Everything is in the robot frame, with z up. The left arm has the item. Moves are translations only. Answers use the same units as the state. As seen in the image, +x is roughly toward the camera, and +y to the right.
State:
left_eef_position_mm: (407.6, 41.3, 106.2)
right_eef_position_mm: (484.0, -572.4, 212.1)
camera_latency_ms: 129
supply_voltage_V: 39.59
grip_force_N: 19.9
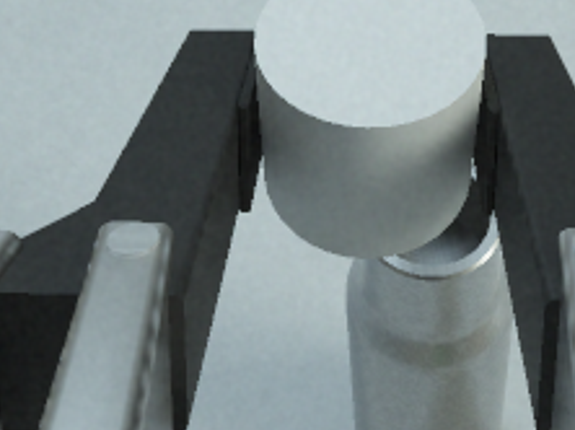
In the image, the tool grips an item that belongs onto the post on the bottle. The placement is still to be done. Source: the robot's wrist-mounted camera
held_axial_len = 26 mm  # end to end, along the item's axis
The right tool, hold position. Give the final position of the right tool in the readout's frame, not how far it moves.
(484.0, -572.4, 212.1)

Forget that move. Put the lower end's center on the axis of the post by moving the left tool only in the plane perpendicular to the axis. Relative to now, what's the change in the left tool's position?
(-6.1, 10.5, 0.0)
